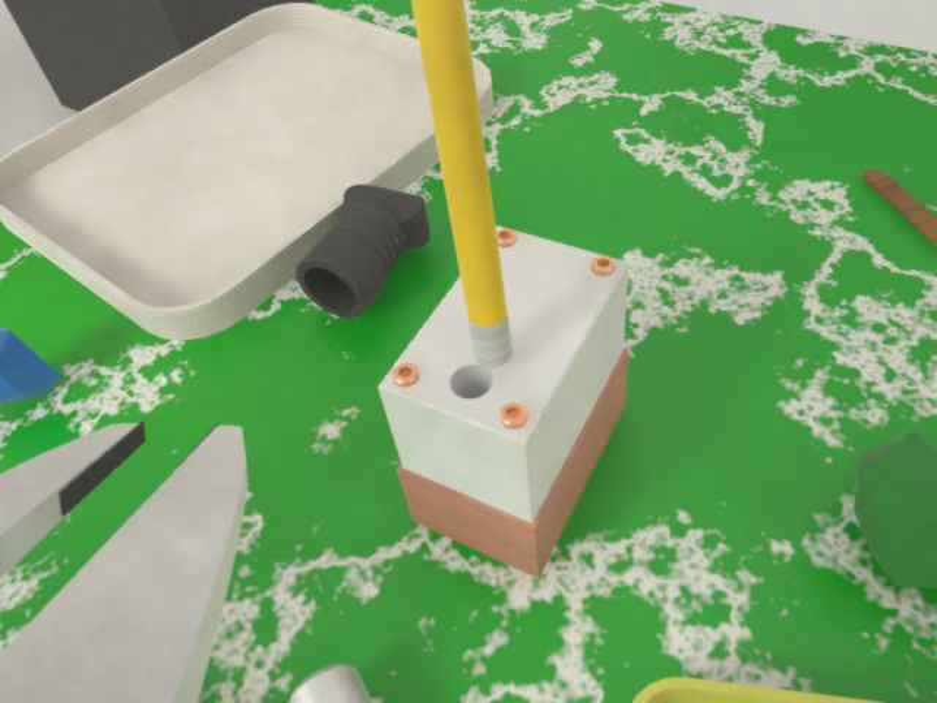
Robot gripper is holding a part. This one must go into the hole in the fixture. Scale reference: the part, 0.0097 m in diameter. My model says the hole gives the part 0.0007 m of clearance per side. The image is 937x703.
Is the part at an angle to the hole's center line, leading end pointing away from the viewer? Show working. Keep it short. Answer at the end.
If it were straight, the part would be seen about 40° from end-on
It's seen about 51° from end-on
Its top leans 51 - 40 = 11° away from the viewer, so its leading end points toward the viewer
Answer: no
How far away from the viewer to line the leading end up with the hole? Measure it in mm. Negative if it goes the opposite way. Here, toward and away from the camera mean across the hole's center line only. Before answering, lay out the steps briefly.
Leading end at (494, 357), hole at (471, 381)
Gap along the axis ≈ 4.3 mm
Pushed straight in, it lands at (495, 368)
Its miss has a component of 9.8 px away from the viewer
Scale that way ≈ 3.07 px/mm
Offset = 9.8 / 3.07 = 3.2 mm
Answer: -3.2
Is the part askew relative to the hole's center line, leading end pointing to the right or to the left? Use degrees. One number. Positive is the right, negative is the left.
1
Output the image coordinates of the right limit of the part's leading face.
(509, 354)
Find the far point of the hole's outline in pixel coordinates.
(469, 364)
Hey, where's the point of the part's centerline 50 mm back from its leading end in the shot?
(465, 177)
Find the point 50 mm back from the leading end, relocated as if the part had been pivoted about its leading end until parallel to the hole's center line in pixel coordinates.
(474, 201)
